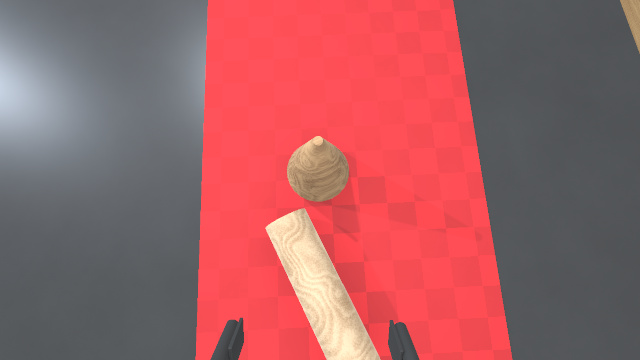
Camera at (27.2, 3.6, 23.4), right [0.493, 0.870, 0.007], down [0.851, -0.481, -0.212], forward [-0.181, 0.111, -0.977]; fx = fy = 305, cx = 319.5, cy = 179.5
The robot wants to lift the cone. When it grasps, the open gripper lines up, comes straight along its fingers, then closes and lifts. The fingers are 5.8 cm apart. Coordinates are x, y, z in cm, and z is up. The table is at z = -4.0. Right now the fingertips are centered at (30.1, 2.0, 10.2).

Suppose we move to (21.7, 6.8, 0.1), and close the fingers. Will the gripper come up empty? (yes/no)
no

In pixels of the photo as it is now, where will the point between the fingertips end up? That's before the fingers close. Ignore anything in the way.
(318, 163)

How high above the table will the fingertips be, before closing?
4.1 cm

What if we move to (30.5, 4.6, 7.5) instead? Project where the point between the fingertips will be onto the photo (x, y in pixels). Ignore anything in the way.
(367, 295)

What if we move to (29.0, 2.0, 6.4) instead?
(306, 291)

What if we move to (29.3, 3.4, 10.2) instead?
(338, 294)

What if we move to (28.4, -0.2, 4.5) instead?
(270, 296)

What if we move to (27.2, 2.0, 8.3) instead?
(287, 263)

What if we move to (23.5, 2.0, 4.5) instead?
(265, 207)
